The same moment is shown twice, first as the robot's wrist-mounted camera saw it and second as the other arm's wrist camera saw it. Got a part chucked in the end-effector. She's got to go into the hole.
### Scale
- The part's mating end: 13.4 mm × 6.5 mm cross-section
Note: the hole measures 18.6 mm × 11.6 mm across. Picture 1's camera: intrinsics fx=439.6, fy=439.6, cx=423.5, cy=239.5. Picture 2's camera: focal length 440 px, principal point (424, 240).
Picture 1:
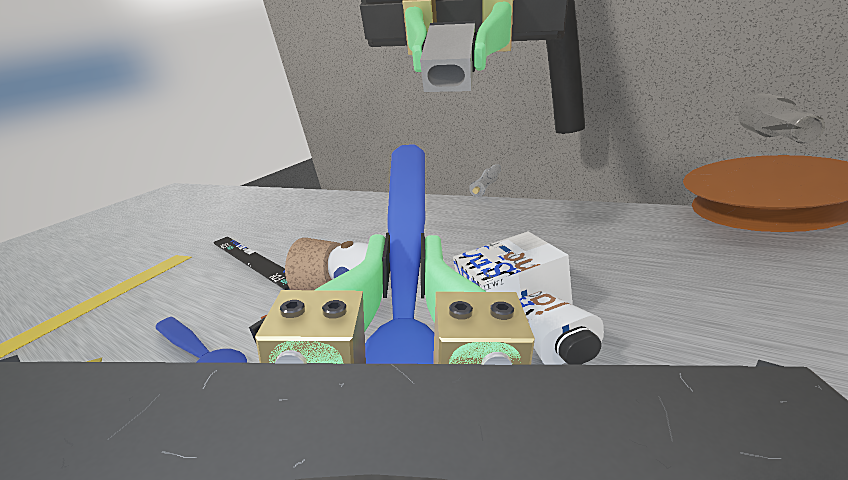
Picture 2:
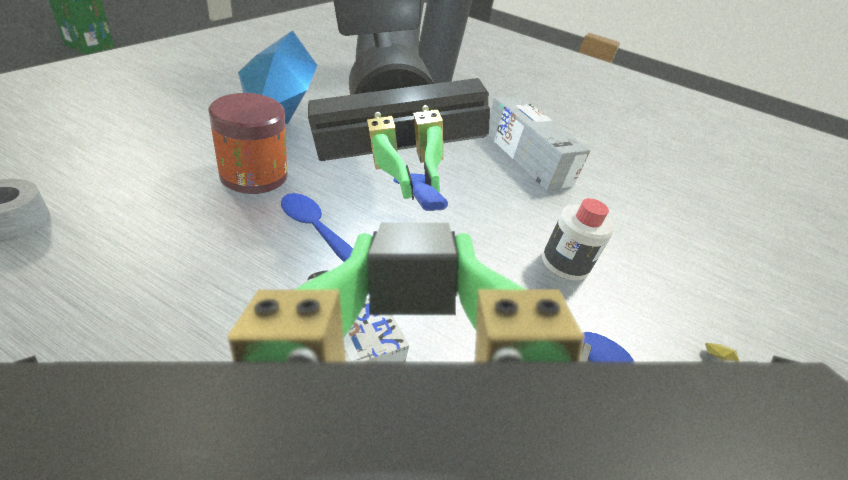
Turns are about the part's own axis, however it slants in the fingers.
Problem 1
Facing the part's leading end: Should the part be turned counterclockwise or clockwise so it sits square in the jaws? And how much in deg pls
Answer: Counterclockwise, 5°
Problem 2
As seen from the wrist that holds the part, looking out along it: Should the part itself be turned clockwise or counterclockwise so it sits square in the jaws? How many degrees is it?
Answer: Clockwise, 5°
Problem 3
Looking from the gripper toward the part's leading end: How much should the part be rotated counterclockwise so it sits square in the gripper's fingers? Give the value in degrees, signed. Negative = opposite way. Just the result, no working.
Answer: -5
